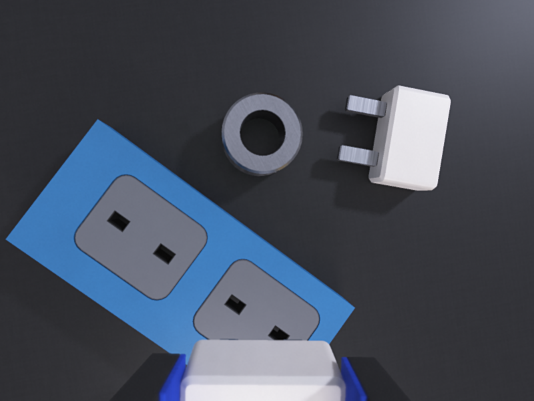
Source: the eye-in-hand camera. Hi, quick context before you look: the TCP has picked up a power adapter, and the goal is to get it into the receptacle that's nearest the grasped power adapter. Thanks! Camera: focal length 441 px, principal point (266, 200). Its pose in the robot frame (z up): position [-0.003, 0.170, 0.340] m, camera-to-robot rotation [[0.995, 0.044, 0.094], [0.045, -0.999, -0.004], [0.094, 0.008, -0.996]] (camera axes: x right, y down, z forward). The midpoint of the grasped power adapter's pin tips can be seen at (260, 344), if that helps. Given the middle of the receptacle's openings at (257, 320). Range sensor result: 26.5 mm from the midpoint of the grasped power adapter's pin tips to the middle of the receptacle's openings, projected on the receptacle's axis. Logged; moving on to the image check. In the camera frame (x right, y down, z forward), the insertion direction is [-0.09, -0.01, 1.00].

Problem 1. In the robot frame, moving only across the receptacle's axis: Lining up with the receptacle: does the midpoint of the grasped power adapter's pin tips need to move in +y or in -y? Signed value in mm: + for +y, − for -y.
1
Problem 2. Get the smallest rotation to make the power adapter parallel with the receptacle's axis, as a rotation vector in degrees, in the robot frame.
[-5, 4, 0]
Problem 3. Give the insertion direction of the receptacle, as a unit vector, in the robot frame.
[0.00, 0.00, -1.00]
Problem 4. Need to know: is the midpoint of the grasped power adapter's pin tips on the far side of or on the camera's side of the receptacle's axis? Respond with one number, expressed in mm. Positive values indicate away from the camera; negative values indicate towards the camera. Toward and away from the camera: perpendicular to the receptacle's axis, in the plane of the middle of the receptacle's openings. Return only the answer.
1
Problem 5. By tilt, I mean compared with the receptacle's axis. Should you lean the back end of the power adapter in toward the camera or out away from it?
toward
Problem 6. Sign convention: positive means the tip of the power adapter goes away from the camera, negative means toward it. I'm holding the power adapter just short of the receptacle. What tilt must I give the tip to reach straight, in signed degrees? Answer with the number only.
3.4
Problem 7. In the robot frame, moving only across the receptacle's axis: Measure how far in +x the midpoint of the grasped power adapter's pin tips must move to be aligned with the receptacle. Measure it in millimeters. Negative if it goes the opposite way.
1
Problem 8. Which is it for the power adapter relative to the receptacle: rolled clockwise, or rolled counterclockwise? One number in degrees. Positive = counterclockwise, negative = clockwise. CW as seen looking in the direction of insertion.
35.6
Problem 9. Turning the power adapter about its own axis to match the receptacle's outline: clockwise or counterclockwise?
clockwise
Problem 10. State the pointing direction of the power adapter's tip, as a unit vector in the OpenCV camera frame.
[-0.03, -0.09, 1.00]
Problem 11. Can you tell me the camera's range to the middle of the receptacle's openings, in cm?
18.6 cm
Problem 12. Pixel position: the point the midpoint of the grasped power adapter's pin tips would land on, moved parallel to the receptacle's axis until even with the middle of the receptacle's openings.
(255, 322)
